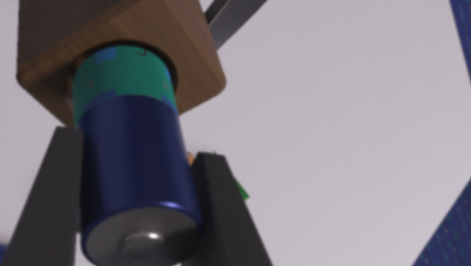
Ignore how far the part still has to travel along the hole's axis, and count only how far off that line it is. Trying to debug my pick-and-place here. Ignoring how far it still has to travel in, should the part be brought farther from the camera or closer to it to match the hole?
Farther
